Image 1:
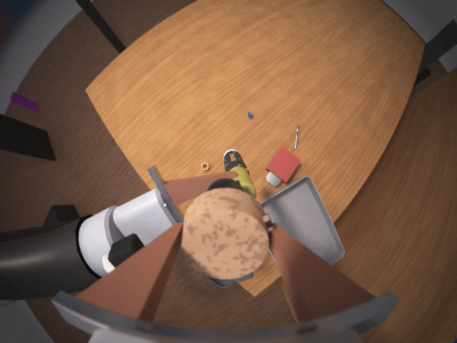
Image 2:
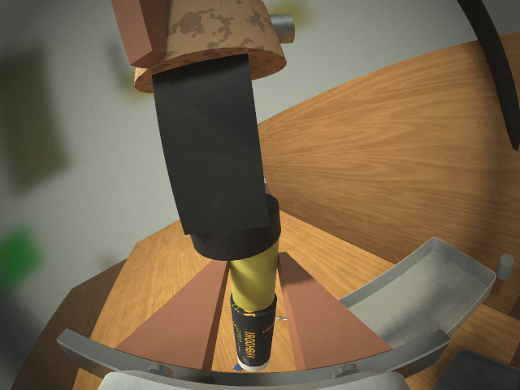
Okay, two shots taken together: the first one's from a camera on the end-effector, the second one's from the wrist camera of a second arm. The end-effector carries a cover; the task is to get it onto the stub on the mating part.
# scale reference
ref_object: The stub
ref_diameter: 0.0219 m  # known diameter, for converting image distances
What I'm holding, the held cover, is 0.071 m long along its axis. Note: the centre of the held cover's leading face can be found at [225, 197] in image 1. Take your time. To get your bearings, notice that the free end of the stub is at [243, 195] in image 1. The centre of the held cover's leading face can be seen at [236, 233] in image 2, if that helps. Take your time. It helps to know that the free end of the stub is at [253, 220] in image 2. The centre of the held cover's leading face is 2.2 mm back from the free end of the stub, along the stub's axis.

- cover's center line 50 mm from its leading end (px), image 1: [225, 226]
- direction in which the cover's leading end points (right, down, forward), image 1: [-0.01, -0.17, 0.99]
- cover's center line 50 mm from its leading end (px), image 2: [211, 82]
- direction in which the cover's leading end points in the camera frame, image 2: [0.13, 0.94, 0.33]
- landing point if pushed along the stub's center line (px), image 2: [236, 239]
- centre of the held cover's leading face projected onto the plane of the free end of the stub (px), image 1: [225, 195]

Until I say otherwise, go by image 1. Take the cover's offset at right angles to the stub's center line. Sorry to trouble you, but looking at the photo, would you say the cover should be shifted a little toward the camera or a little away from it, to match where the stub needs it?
away

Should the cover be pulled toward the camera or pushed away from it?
pushed

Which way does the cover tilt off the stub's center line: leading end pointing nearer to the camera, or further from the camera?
further

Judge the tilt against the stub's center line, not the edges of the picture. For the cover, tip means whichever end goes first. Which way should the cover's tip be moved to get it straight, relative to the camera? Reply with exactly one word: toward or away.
toward

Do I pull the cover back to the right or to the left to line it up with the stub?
right

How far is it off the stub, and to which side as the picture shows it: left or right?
14.7 mm to the left

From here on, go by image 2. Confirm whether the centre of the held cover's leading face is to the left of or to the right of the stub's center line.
left

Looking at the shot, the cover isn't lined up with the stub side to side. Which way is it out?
Left
